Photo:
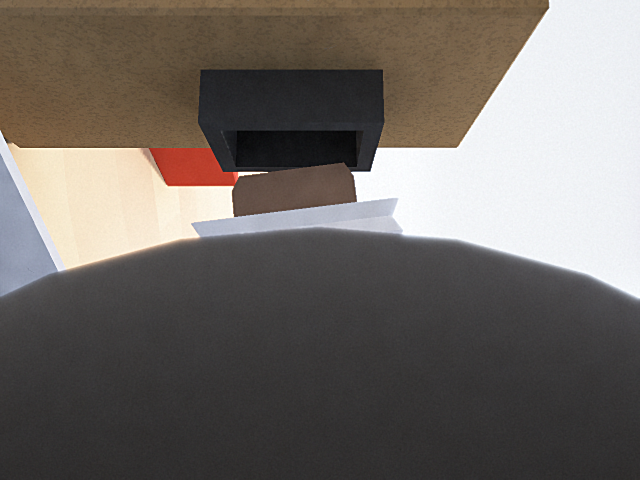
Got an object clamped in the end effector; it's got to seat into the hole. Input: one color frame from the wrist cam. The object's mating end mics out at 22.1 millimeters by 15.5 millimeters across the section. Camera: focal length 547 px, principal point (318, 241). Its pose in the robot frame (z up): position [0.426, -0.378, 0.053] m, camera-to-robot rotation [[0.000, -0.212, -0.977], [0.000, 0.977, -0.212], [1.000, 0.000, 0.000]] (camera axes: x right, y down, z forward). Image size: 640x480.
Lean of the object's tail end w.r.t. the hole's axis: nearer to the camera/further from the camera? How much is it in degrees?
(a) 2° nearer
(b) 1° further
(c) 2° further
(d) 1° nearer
c
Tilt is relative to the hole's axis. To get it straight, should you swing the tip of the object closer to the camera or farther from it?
farther
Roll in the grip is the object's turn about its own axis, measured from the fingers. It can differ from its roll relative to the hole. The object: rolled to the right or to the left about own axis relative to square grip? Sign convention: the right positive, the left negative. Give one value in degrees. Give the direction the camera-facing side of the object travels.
-3
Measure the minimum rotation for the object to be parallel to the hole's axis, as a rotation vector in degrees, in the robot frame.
[-6, 0, -2]
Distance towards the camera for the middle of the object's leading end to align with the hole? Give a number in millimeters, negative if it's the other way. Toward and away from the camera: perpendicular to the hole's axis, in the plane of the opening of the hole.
3.2
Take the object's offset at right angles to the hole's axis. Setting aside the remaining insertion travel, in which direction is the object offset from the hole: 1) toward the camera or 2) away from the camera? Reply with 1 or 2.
2
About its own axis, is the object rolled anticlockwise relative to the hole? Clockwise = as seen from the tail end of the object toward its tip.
yes
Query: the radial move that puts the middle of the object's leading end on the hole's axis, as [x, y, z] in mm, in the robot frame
[3.2, 0.0, -0.1]
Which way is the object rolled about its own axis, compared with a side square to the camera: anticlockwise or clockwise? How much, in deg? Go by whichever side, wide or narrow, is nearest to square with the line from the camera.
4° anticlockwise
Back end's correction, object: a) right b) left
b
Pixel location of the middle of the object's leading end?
(295, 179)
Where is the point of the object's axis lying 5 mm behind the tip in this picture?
(297, 204)
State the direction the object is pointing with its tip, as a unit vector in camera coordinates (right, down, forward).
[-0.11, -0.98, 0.17]
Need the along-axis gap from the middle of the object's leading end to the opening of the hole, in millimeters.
4.7
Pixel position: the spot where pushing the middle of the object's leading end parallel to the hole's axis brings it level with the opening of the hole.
(295, 156)
